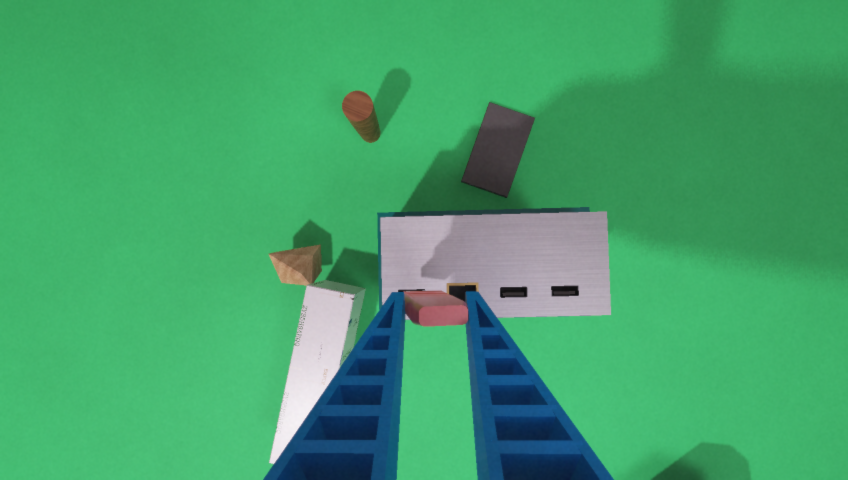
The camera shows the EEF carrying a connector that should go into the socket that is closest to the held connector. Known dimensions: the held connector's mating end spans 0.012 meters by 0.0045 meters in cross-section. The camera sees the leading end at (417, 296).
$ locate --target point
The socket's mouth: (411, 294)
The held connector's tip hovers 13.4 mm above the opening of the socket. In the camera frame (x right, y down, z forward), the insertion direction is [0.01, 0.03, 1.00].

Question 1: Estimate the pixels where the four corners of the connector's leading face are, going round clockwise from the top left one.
(403, 291), (431, 290), (431, 301), (403, 302)

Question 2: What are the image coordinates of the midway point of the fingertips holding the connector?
(434, 302)

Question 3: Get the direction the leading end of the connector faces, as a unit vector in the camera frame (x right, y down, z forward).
[-0.17, 0.02, 0.98]

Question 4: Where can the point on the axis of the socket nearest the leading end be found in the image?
(410, 298)

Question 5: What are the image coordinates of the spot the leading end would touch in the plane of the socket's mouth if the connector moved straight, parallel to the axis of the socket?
(418, 292)

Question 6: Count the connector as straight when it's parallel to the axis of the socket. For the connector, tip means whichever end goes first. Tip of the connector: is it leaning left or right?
Left.

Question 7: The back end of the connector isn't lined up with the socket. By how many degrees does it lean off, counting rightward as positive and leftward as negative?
+11°

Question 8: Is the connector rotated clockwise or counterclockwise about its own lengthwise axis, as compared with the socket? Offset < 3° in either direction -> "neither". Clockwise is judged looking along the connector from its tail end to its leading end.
neither

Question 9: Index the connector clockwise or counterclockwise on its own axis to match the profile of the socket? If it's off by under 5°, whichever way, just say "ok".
ok

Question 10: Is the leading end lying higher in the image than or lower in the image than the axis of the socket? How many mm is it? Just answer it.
Higher, 0.8 mm
